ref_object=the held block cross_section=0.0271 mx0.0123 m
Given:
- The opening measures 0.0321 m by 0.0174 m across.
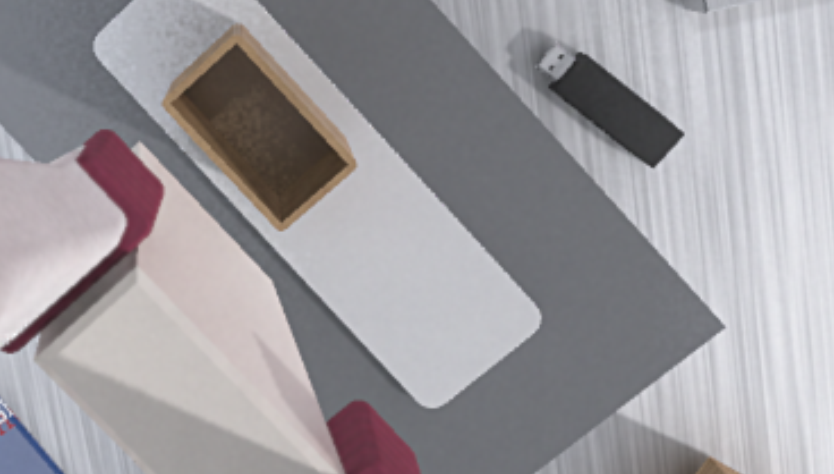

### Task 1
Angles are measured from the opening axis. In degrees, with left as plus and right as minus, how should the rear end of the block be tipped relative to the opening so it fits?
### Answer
+5°
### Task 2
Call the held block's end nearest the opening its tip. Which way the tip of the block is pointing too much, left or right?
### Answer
It points too much to the left.
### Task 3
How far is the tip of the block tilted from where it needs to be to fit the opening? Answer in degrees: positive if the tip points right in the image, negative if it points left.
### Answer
-5°
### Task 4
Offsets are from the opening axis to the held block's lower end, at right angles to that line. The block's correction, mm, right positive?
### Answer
12.2 mm
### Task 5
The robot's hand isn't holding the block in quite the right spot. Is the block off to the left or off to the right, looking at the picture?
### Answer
It's off to the left.
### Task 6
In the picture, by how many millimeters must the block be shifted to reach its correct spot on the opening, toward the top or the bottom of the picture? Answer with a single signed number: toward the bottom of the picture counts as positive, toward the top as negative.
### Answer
-3.3 mm
